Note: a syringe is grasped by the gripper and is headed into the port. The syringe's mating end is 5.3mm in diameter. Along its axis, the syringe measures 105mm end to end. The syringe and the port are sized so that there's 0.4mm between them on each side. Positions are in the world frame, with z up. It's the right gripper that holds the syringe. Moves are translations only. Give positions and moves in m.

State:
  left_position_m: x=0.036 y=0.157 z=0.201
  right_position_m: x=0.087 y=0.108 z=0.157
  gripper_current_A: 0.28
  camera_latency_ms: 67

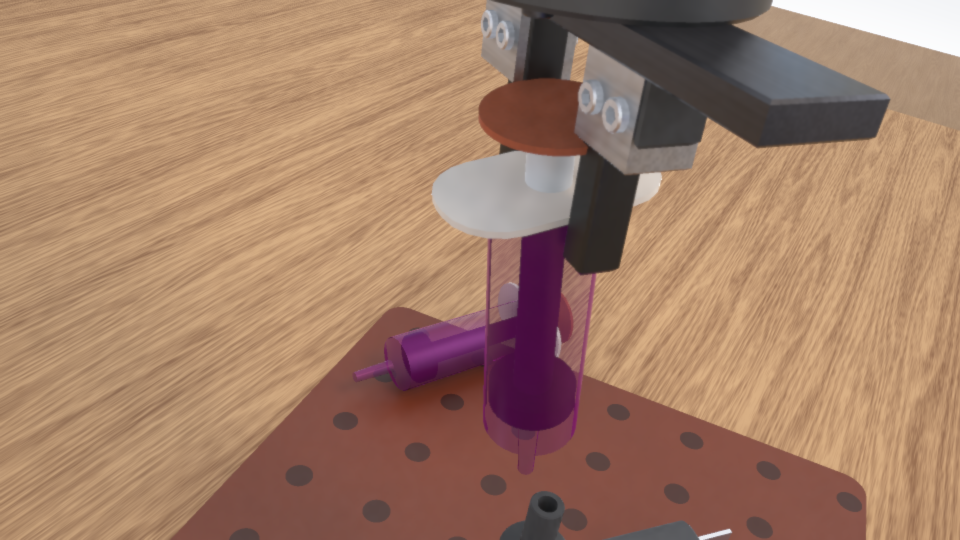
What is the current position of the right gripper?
x=0.087 y=0.108 z=0.157
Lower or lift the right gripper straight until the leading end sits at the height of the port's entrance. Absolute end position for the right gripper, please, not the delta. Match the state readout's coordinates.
x=0.087 y=0.108 z=0.138
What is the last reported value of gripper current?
0.28 A
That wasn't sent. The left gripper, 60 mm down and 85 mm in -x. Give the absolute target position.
x=-0.049 y=0.157 z=0.141
